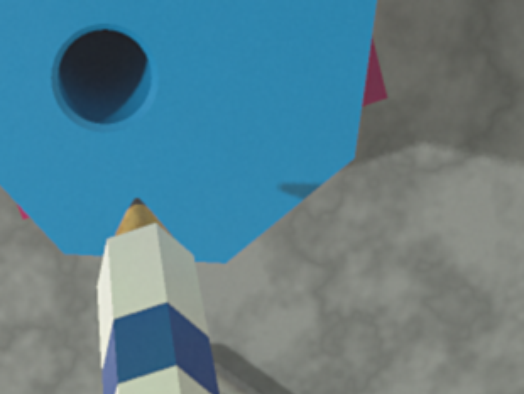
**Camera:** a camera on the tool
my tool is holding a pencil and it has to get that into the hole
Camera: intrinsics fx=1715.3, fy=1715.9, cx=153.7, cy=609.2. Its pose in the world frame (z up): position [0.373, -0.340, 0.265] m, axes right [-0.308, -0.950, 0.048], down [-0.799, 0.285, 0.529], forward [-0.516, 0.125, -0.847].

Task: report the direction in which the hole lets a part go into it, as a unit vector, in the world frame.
[0.00, 0.00, -1.00]
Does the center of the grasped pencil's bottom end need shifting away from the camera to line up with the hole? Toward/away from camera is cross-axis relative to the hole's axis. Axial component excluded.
no
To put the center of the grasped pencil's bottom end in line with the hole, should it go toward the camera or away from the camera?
toward
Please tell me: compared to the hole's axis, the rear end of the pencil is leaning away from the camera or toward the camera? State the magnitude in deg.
0 degrees
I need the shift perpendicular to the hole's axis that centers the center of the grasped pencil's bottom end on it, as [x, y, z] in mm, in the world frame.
[9.6, 0.0, 0.0]
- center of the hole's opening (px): (104, 79)
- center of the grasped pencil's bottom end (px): (137, 202)
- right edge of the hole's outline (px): (151, 74)
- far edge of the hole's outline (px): (109, 125)
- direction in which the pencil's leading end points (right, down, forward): [-0.05, -0.53, 0.85]
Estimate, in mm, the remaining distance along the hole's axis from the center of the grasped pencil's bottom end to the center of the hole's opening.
Hard to tell from nearly end-on: probably 2 to 24 mm. A look from the side would settle it.
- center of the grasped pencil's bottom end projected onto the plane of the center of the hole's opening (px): (131, 157)
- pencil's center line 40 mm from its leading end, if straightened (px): (154, 349)
